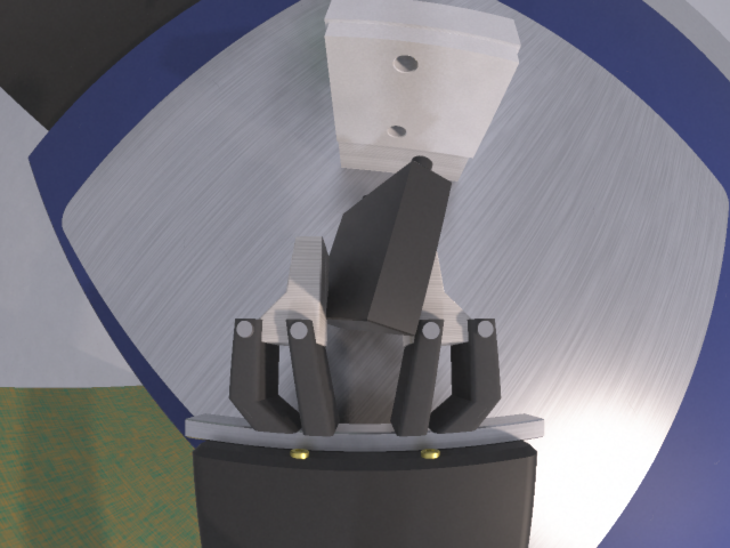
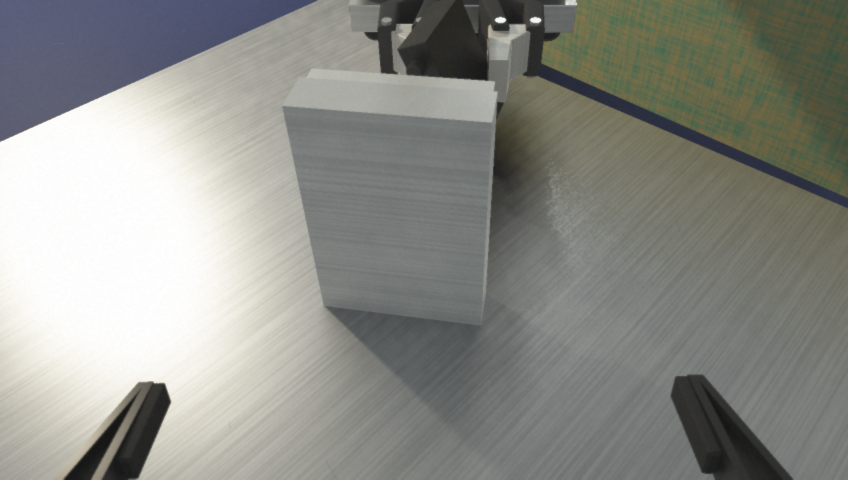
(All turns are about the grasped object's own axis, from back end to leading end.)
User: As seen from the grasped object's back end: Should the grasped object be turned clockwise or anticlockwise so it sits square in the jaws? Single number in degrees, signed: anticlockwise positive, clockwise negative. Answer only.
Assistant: 24
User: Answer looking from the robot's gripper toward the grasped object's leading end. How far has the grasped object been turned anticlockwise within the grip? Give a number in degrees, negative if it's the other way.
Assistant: -24
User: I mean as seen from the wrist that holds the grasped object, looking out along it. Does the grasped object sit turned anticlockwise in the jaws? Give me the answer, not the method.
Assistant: No
